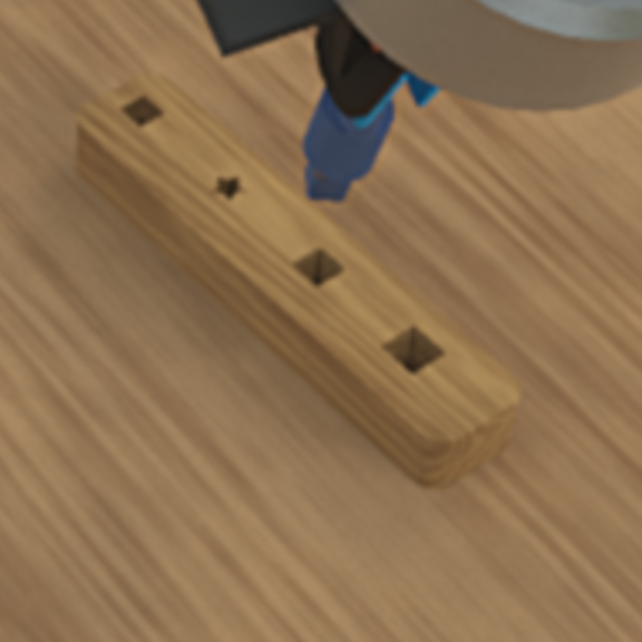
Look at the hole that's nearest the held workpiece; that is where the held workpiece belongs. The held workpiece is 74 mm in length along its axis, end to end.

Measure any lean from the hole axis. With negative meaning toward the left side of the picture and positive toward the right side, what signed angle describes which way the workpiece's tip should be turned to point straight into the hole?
+9.6°
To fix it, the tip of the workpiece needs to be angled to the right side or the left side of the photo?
It needs to be angled to the right side.
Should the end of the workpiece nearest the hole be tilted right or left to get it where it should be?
right
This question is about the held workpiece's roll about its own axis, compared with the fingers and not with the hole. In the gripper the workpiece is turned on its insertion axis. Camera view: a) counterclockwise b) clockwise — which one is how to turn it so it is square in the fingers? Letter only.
a
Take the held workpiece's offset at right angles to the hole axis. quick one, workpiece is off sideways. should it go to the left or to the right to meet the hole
to the right
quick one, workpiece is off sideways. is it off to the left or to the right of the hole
to the left
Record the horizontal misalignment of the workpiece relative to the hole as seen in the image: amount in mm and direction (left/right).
1.2 mm left
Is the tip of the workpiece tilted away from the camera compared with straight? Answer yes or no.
yes
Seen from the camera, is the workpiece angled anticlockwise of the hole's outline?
No
